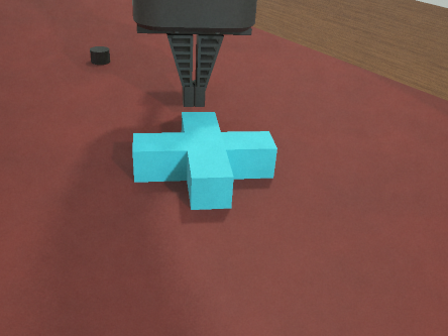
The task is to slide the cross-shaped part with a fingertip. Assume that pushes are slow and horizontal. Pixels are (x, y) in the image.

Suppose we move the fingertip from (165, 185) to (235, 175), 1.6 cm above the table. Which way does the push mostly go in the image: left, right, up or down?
right

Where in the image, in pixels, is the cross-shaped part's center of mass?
(204, 155)

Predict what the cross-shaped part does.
It slides, and turns counterclockwise by about 40° (seen from above).
